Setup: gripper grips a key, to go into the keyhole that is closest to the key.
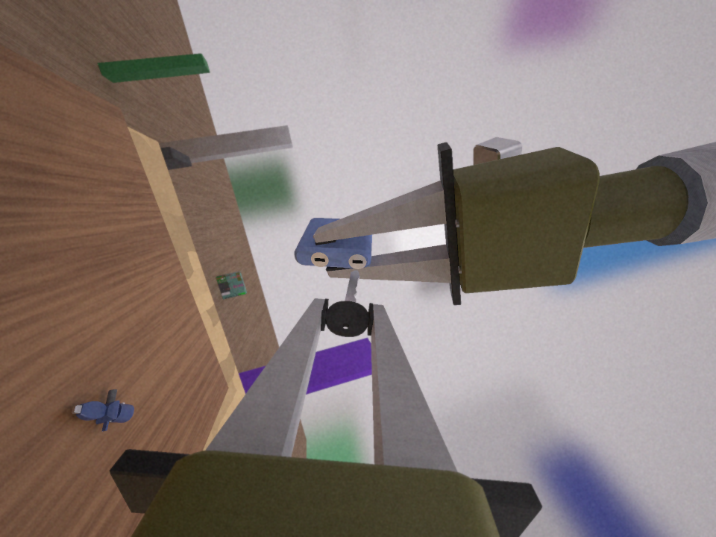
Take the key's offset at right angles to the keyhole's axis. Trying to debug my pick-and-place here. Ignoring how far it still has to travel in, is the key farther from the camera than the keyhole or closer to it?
Farther
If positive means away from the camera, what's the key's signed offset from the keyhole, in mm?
+5 mm
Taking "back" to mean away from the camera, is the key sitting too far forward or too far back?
too far back
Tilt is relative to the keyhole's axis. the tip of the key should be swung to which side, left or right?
left
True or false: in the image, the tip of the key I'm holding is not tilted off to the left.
True
